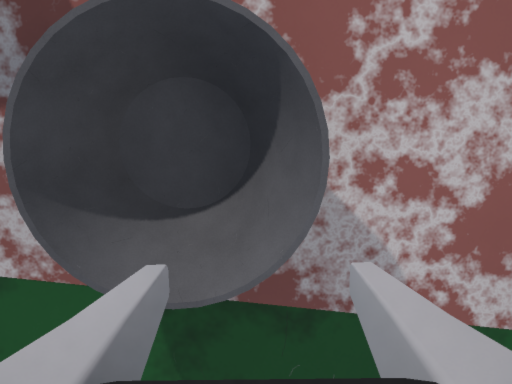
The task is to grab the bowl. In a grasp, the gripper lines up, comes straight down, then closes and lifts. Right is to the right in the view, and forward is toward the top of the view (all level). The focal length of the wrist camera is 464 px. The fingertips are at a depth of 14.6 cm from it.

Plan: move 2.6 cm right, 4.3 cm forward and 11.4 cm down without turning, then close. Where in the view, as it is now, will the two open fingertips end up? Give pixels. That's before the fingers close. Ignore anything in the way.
(253, 119) and (360, 118)

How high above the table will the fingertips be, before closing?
3.7 cm

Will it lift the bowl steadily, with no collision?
No

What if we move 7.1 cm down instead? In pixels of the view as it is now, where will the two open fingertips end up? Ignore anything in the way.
(196, 219) and (319, 217)

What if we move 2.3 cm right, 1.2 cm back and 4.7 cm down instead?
(246, 261) and (382, 260)

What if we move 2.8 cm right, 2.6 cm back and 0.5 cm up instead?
(256, 363) and (437, 361)

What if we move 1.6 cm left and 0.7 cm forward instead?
(117, 259) and (299, 256)
